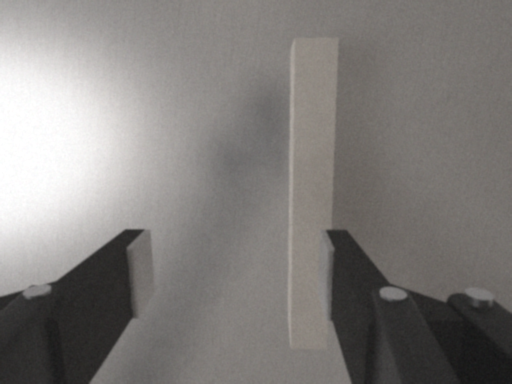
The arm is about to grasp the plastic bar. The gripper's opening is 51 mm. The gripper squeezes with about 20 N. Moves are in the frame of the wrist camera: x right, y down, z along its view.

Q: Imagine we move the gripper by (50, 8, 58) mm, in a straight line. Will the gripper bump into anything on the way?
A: No.

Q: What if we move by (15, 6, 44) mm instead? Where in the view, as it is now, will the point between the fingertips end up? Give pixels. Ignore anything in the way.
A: (277, 257)

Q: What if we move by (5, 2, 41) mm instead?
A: (251, 248)
